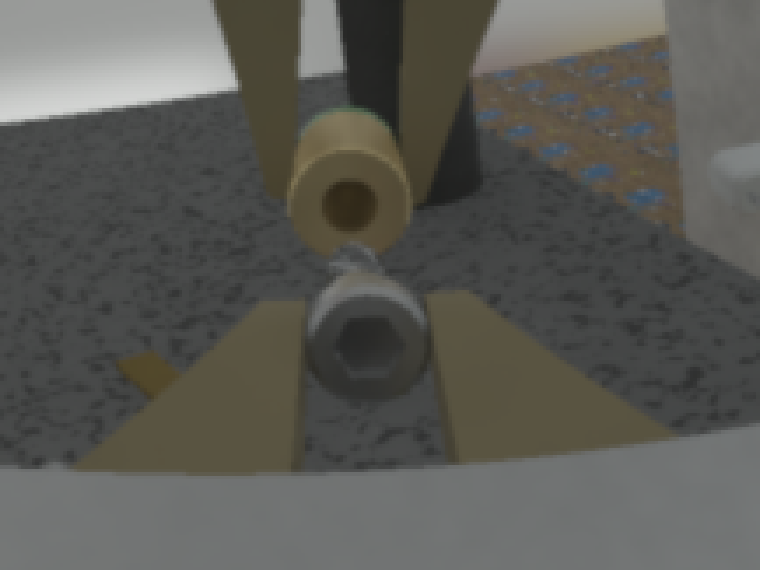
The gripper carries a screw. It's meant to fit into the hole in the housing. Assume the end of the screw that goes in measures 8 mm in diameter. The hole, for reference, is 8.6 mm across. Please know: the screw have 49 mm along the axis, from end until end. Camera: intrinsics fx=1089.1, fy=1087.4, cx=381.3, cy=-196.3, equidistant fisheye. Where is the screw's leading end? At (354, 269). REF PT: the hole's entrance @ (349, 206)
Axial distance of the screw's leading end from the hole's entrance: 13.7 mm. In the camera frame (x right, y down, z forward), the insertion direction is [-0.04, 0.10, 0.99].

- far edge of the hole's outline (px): (351, 232)
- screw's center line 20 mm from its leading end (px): (359, 294)
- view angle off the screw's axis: 9°
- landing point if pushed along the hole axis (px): (352, 241)
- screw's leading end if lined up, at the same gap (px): (351, 231)

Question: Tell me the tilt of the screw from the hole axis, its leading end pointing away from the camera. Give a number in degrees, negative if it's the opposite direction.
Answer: +9

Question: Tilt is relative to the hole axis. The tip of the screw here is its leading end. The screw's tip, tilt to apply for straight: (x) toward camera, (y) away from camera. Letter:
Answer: x

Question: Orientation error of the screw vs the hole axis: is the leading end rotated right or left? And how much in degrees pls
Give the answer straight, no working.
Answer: 1° left

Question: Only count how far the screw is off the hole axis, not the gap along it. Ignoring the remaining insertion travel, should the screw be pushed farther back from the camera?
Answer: No.

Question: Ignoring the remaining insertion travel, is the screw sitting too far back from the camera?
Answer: Yes.
